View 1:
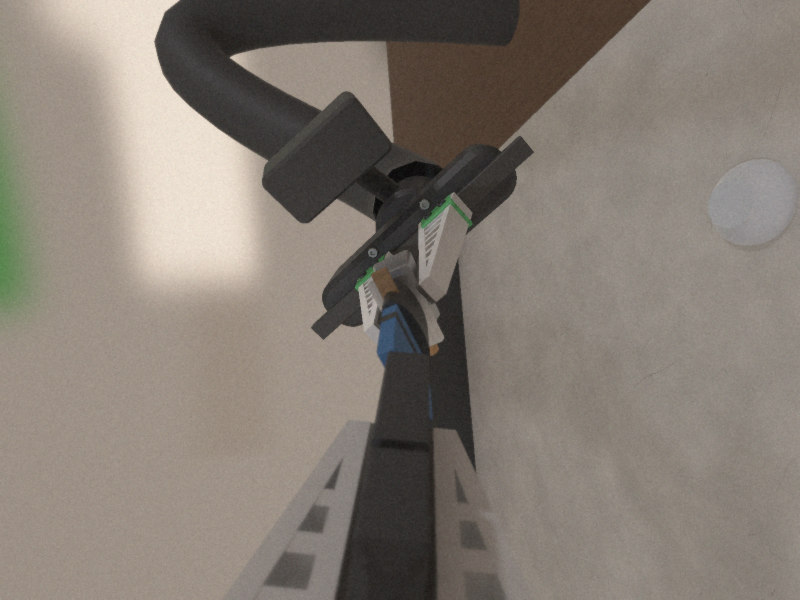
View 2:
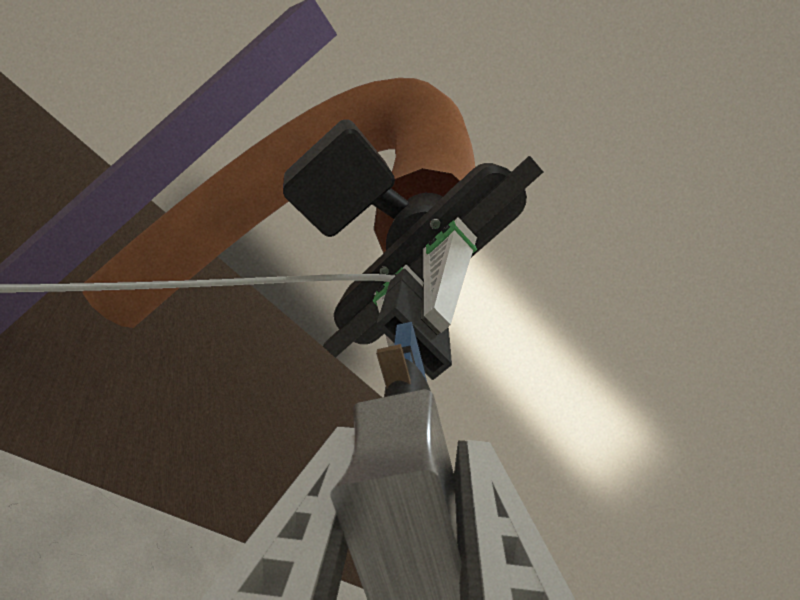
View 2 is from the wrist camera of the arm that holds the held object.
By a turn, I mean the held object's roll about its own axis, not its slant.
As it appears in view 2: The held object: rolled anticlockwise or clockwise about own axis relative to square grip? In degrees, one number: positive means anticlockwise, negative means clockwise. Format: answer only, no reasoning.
18
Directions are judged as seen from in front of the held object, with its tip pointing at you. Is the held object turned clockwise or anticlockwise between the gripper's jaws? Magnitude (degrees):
18° clockwise
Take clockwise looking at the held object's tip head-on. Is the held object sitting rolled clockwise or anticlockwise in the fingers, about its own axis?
clockwise
